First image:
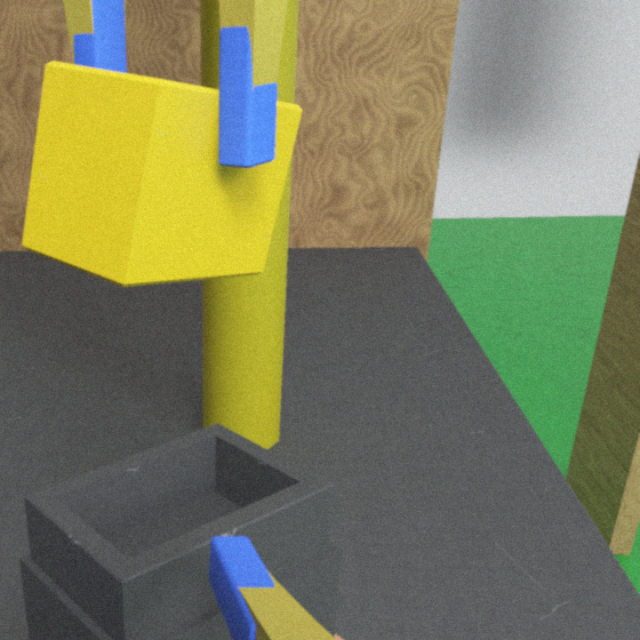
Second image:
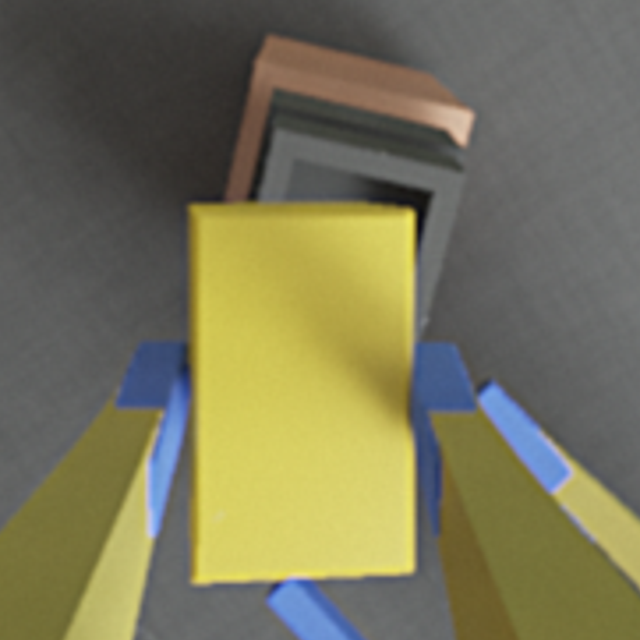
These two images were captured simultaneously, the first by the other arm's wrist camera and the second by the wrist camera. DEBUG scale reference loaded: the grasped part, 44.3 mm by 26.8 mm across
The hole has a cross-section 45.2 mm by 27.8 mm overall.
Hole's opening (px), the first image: (177, 489)
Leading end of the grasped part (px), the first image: (147, 263)
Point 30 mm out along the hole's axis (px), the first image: (175, 361)
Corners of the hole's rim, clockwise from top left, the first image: (54, 497), (215, 435), (300, 481), (128, 558)
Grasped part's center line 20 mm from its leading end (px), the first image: (166, 161)
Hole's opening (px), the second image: (336, 285)
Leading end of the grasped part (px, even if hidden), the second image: (277, 350)
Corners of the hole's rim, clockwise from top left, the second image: (293, 158), (434, 191), (376, 406), (241, 376)
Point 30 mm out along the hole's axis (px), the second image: (341, 337)
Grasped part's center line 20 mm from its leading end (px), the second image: (292, 373)
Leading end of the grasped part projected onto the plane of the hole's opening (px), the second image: (283, 264)
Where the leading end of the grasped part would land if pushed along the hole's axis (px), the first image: (153, 466)
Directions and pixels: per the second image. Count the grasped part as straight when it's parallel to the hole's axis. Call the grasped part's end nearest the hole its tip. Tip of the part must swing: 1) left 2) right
2
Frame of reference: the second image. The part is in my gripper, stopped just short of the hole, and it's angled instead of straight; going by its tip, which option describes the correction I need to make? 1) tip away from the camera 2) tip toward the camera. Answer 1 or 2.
2
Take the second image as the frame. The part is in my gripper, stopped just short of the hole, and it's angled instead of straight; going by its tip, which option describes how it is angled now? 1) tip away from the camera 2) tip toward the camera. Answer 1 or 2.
1
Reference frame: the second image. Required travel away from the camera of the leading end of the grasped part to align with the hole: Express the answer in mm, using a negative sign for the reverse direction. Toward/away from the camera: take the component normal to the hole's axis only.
4.6
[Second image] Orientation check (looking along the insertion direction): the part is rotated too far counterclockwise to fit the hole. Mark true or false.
True
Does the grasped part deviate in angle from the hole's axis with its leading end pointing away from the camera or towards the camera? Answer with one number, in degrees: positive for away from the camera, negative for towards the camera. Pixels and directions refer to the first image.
-5
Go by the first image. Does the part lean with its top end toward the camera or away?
away
